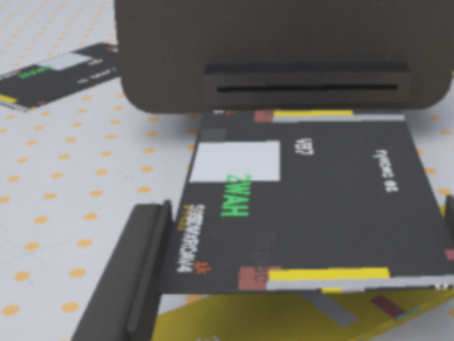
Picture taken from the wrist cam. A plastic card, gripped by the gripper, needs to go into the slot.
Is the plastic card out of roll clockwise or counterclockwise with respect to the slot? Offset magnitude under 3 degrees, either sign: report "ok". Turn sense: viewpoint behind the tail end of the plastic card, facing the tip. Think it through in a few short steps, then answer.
Across its tip, its midline runs from (209, 112) to (395, 110)
Matched to the slot, that would run from (209, 112) to (395, 110)
So it's rolled about 0°
Answer: ok

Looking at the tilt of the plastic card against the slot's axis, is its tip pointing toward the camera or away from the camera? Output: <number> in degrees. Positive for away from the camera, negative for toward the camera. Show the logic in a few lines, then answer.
Tip at (302, 111)
50 mm back along its center line: (307, 194)
If it were straight, that would be at (307, 194)
The difference has a component of 0.0 px away from the camera
At about 4.18 px/mm, that's 0.0 / 4.18 = 0.0 mm
Its tail end leans asin(0.0 / 50) = 0° that way
Answer: 0

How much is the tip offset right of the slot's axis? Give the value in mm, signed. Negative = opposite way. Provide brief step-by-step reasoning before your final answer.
Tip at (302, 111), slot at (307, 87)
Gap along the axis ≈ 23.6 mm
Pushed straight in, it lands at (300, 83)
Its miss has a component of 6.5 px left
Scale that way ≈ 3.3 px/mm
Offset = 6.5 / 3.3 = 2.0 mm
Answer: -2.0

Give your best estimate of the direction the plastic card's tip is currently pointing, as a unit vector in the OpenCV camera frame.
[-0.05, -0.45, 0.89]

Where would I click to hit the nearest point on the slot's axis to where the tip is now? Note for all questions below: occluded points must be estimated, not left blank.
(310, 115)
